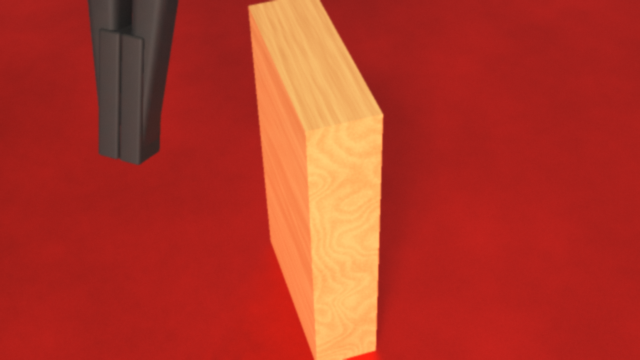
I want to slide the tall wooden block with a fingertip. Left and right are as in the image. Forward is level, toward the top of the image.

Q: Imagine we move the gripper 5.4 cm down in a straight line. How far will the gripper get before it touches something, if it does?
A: All the way
